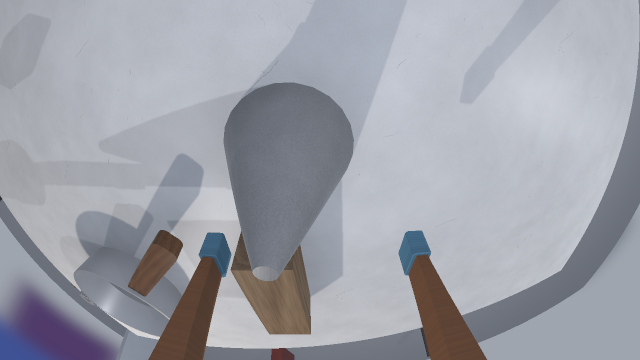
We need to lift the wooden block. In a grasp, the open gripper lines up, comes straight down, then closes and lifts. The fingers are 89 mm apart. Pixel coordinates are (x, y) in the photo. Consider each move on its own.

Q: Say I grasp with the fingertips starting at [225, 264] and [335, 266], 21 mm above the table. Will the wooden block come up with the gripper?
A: Yes.

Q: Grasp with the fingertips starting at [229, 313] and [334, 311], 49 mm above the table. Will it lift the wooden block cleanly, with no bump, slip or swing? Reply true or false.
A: false

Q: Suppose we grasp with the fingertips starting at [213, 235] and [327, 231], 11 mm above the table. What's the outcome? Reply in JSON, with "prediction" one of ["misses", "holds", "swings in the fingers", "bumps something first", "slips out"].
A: {"prediction": "holds"}

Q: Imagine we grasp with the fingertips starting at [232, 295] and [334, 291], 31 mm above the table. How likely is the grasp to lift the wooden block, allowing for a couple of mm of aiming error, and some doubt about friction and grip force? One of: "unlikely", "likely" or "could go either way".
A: likely

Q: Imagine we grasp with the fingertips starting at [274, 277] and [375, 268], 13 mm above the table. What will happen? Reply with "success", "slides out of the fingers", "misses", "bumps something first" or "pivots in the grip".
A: bumps something first

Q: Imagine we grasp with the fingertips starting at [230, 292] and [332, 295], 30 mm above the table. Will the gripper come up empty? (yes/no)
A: no
